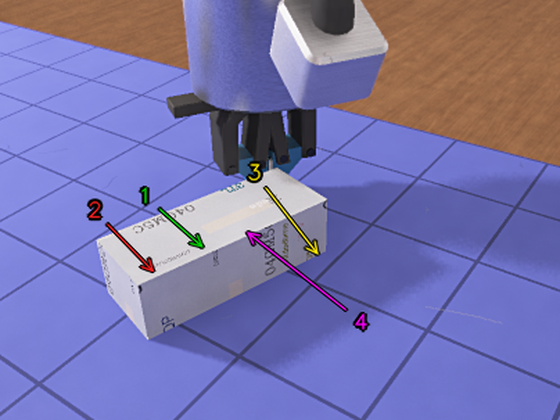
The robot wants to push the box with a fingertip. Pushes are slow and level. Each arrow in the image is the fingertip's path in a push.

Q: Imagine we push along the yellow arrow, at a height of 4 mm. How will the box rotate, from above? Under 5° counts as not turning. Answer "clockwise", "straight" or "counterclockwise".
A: clockwise
